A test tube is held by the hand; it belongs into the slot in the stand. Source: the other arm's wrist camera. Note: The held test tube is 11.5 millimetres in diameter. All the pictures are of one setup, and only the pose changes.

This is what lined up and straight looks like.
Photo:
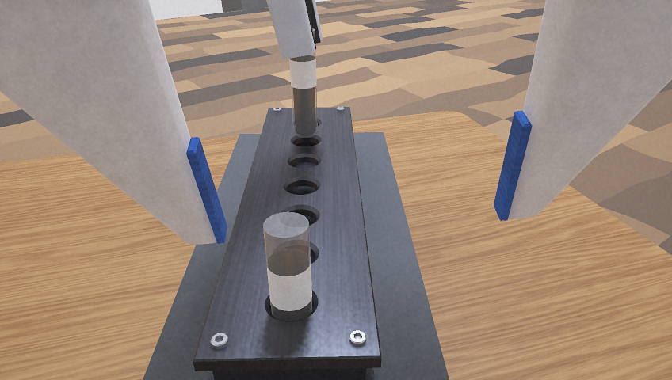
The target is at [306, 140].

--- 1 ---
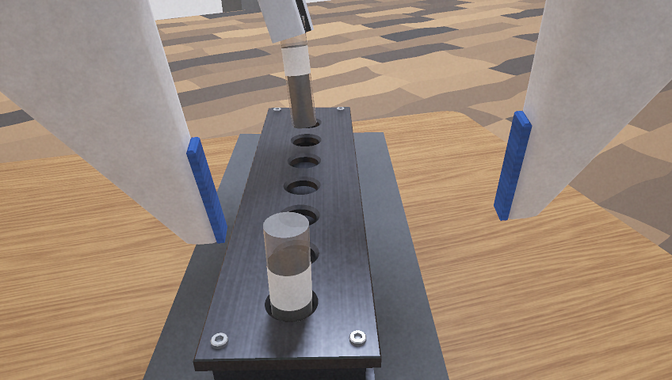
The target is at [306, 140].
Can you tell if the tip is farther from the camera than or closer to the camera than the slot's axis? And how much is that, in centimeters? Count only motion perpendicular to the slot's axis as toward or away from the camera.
0.22 cm closer
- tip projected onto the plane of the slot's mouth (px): [305, 141]
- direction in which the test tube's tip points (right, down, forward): [0.10, 0.92, 0.37]

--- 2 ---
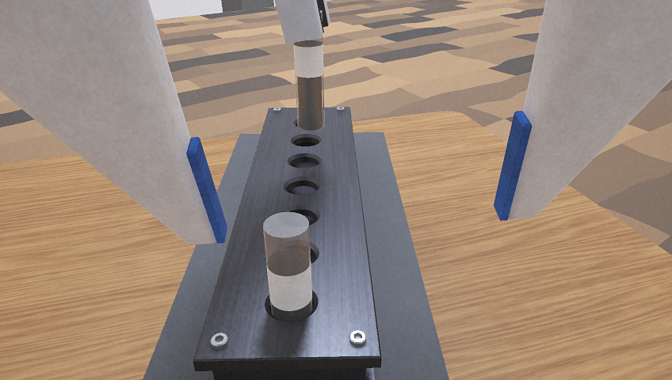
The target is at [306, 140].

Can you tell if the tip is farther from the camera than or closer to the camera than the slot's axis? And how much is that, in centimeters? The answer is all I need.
1.93 cm closer
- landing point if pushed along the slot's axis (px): [312, 157]
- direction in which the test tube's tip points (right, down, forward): [0.01, 0.87, 0.50]

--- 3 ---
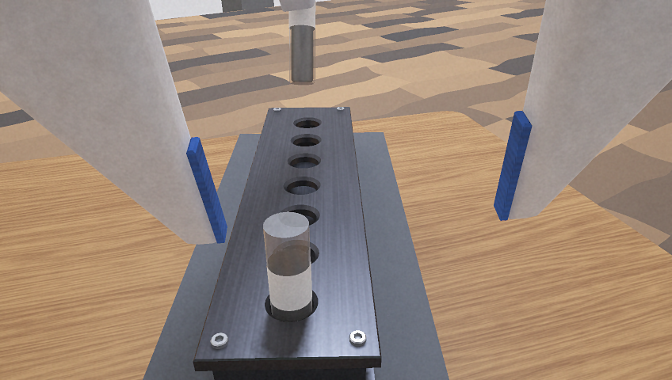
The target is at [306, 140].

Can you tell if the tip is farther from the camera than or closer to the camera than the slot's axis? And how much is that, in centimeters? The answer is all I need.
0.34 cm closer
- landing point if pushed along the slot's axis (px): [304, 143]
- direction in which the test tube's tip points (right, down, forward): [-0.01, 1.00, 0.08]

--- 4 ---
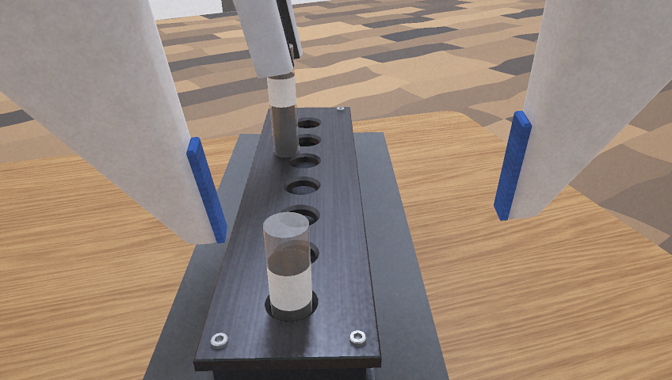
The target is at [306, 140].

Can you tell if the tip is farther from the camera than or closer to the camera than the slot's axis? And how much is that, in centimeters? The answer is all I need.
1.33 cm closer
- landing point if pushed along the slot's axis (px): [286, 152]
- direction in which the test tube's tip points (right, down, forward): [0.01, 0.86, 0.52]

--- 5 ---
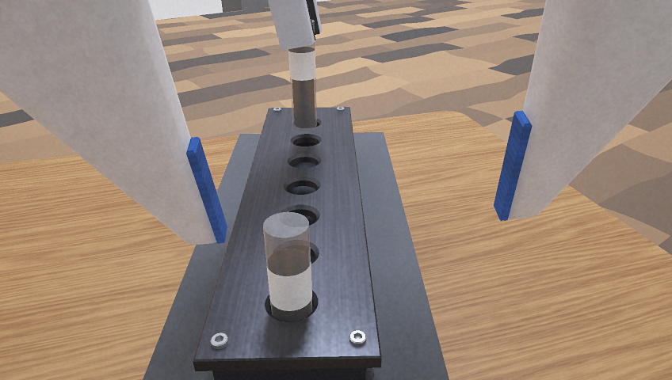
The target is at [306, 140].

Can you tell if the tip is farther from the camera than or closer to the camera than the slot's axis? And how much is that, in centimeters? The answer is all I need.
0.02 cm closer
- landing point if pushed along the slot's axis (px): [305, 140]
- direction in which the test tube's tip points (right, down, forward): [0.01, 0.87, 0.50]

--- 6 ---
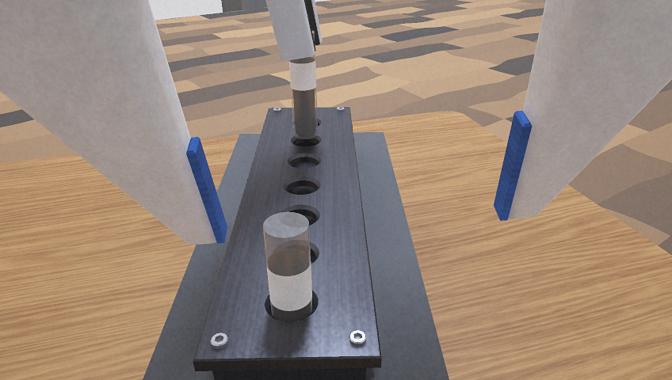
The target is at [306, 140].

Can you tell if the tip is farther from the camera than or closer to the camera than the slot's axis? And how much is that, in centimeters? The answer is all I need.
0.02 cm farther
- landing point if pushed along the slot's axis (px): [306, 139]
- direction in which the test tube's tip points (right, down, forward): [0.01, 0.86, 0.51]

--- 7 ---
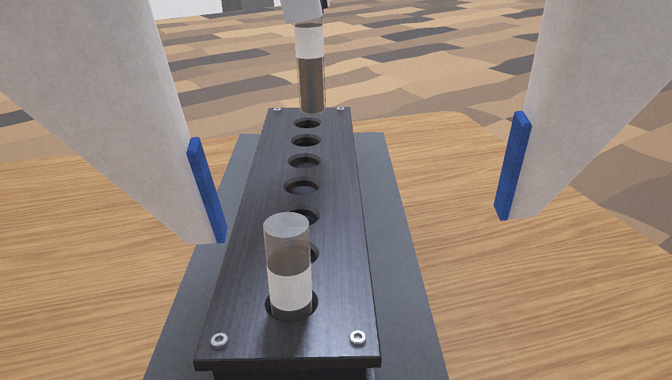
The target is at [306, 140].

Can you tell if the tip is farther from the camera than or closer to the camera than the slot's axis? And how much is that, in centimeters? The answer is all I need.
1.48 cm closer
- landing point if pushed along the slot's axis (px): [314, 153]
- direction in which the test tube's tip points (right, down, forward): [0.03, 0.89, 0.46]
